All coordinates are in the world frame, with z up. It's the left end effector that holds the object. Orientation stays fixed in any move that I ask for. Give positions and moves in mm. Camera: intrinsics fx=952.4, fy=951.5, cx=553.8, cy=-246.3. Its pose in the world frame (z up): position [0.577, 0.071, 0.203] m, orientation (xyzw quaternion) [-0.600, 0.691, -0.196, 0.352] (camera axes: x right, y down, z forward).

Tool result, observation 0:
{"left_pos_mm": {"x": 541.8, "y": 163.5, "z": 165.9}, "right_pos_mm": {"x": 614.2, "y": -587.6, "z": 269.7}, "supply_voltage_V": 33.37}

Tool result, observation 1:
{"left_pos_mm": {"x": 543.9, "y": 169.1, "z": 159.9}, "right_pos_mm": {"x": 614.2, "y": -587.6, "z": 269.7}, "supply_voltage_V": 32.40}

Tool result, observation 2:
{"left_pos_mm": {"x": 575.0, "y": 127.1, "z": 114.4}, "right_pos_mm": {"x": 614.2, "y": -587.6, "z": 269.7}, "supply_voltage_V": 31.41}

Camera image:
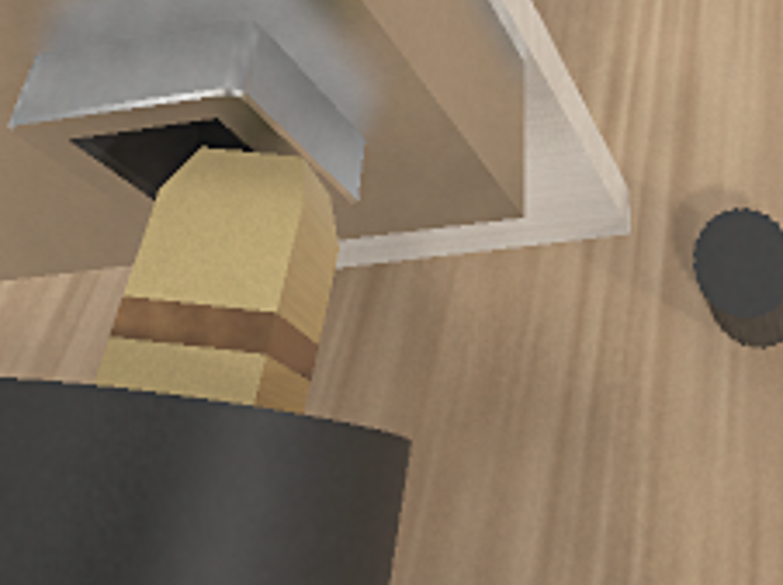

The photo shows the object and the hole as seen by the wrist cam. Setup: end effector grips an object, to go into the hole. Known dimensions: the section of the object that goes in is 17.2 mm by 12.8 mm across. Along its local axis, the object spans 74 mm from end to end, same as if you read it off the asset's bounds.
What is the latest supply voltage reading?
31.41 V
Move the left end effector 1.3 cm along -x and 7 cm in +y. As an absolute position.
{"x": 562.0, "y": 197.1, "z": 114.4}
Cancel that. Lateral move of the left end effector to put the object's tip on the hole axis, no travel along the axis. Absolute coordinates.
{"x": 575.1, "y": 137.8, "z": 110.8}
